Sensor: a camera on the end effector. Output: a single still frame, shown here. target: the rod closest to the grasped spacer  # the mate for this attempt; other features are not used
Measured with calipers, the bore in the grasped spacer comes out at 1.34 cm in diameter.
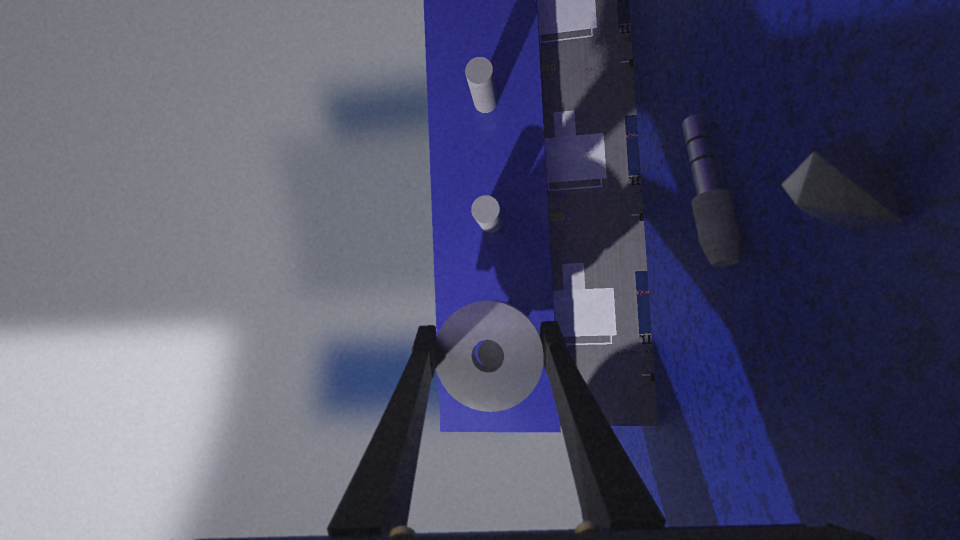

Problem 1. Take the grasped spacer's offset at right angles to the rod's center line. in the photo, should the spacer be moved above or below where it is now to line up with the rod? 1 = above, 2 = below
2

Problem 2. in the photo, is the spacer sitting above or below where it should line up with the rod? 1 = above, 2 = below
1
